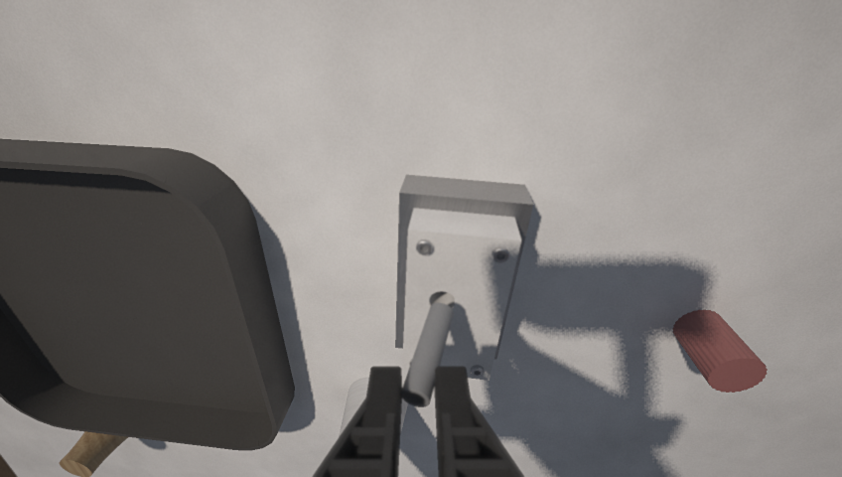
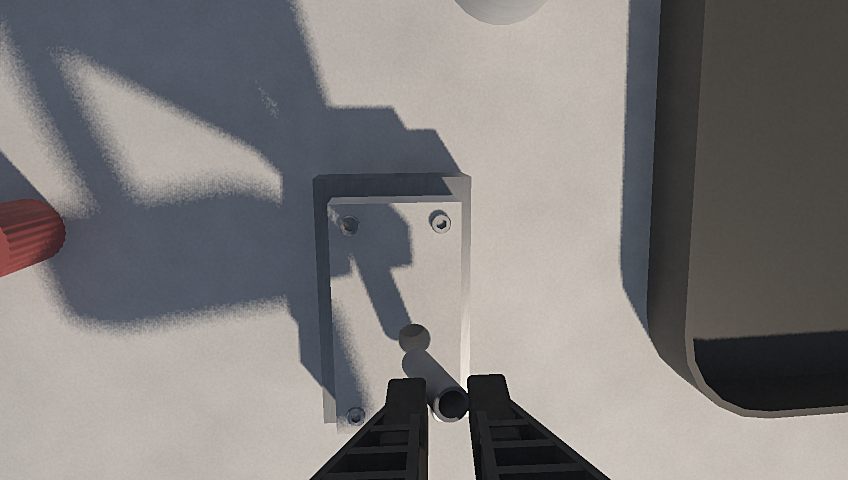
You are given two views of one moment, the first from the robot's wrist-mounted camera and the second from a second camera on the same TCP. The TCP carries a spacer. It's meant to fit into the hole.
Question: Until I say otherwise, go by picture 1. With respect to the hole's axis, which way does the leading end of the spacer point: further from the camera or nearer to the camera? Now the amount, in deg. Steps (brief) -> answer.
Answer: If it were straight, the spacer would be seen about 42° from end-on
It's seen about 49° from end-on
Its back end leans 49 - 42 = 7° further from the camera, so its leading end points nearer to the camera
So: 7 degrees nearer
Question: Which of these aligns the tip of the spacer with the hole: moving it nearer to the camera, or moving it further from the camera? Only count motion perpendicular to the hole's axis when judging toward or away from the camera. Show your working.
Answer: Picture 1: leading end at (441, 311), hole at (441, 301)
Picture 2: leading end at (416, 362), hole at (414, 339)
Let g be the gap along the axis, d the offset away from picture 1's camera, and s the offset to the right in picture 1
s ≈ 0.1 mm
In picture 1 it looks 3.1 mm out along the axis: 0.65 g + 0.76 d = 3.1
In picture 2 it looks 6.1 mm out along the axis: 0.37 g - 0.92 d - 0.12 s = 6.1
Solving: g = 8.5 mm, d = -3.2 mm
So: Further
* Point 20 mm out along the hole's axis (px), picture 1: (439, 345)
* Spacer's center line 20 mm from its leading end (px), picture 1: (425, 364)
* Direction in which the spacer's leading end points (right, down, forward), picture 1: [0.28, -0.57, 0.77]
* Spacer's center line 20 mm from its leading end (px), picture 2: (438, 388)
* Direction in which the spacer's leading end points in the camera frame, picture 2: [-0.25, -0.07, 0.97]
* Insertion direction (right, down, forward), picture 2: [-0.08, -0.19, 0.98]
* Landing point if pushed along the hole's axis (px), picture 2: (414, 350)
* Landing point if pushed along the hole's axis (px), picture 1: (442, 294)
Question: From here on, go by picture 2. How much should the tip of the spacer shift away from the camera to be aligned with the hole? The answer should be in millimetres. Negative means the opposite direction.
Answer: -3.2
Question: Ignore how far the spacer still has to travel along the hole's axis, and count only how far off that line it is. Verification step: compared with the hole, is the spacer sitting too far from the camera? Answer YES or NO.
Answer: YES
